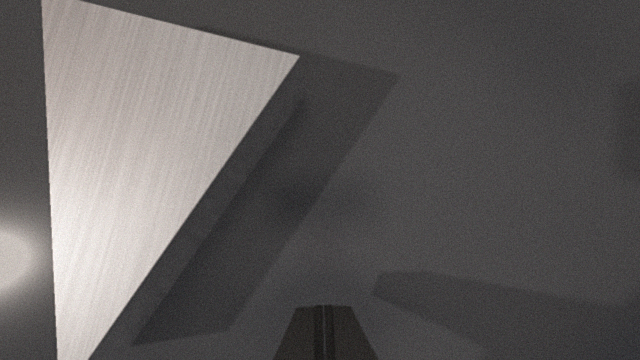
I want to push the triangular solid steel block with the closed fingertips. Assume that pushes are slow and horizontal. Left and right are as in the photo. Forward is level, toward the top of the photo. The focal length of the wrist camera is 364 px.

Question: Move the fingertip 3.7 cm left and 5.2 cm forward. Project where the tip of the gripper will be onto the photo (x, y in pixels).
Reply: [156, 71]

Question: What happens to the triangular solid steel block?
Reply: It slides, and turns counterclockwise by about 30° (seen from above).
